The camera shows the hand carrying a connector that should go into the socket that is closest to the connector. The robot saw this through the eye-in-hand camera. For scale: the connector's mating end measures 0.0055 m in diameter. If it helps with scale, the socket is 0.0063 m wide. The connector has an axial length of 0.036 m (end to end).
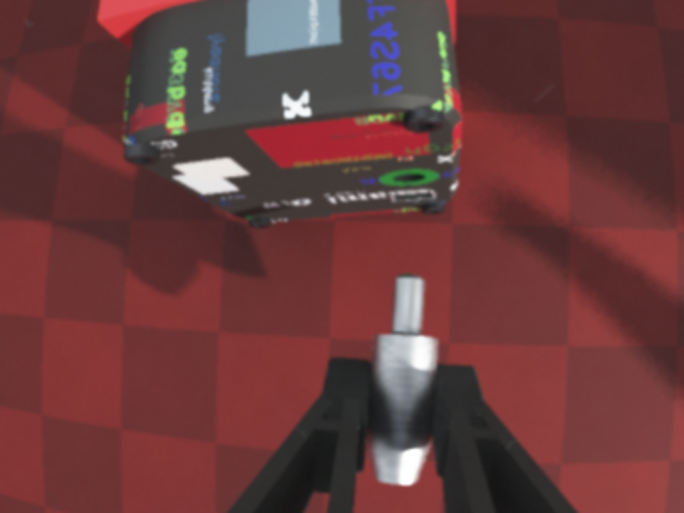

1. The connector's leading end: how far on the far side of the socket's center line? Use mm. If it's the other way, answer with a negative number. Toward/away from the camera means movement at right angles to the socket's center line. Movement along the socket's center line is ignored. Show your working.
Leading end at [409, 275], socket at [409, 177]
Gap along the axis ≈ 18.6 mm
Pushed straight in, it lands at [403, 174]
Its miss has a component of 4.2 px to the near side
Scale that way ≈ 1.41 px/mm
Offset = 4.2 / 1.41 = 3.0 mm
Final answer: -3.0
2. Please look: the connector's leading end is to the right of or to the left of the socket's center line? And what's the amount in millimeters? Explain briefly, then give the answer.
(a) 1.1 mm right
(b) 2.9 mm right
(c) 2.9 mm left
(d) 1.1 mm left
Leading end at [409, 275], socket at [409, 177]
Gap along the axis ≈ 18.6 mm
Pushed straight in, it lands at [403, 174]
Its miss has a component of 5.7 px left
Scale that way ≈ 5.4 px/mm
Offset = 5.7 / 5.4 = 1.1 mm
Final answer: d
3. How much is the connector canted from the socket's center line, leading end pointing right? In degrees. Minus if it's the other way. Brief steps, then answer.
Leading end at [409, 275]
30 mm back along its center line: [398, 445]
If it were straight, that would be at [419, 443]
The difference has a component of 21.3 px left
At about 5.7 px/mm, that's 21.3 / 5.7 = 3.7 mm
Its rear end leans asin(3.7 / 30) = 7° that way, so its leading end points right
Final answer: 7
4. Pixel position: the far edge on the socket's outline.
[409, 182]
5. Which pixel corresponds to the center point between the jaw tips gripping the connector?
[400, 385]
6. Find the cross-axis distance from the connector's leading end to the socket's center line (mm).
3.2 mm
